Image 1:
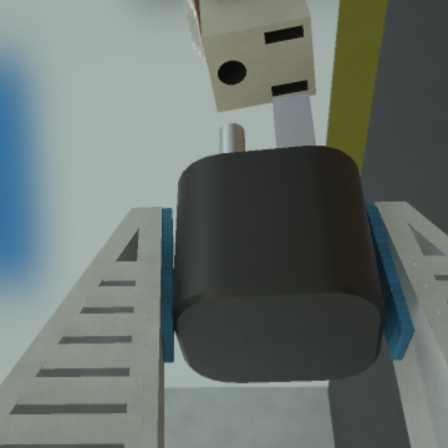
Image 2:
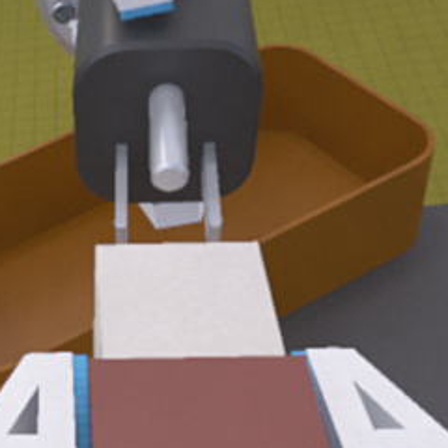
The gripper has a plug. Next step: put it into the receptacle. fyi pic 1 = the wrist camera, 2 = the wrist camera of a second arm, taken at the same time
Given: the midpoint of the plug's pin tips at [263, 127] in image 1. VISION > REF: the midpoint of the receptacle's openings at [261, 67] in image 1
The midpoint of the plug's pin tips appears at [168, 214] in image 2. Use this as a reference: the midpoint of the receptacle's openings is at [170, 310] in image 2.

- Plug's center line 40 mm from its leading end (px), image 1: [276, 317]
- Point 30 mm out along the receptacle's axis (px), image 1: [279, 168]
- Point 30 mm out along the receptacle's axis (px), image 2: [150, 167]
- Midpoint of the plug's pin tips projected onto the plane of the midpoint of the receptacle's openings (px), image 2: [181, 301]
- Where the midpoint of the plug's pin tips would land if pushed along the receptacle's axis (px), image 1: [254, 73]
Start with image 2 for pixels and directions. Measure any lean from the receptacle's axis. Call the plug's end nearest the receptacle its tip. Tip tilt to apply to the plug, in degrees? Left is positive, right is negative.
-4.2°
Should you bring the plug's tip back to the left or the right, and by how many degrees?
The right, 4.2°
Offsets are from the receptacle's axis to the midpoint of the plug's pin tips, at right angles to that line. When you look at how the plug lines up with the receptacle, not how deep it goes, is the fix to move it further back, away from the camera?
Yes
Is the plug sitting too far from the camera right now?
No
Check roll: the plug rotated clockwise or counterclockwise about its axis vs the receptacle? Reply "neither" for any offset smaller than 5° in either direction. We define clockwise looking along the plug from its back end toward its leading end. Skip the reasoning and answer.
neither
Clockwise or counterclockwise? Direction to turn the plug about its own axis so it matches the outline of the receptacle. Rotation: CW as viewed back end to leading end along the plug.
Counterclockwise
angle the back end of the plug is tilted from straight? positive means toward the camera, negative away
+3.0°
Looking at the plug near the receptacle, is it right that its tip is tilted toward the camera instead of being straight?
No
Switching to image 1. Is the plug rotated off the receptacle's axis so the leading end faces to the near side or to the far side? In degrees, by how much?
Near side, 3.5°
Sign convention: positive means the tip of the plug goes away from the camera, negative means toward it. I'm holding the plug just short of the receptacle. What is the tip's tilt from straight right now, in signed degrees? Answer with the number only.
-3.5
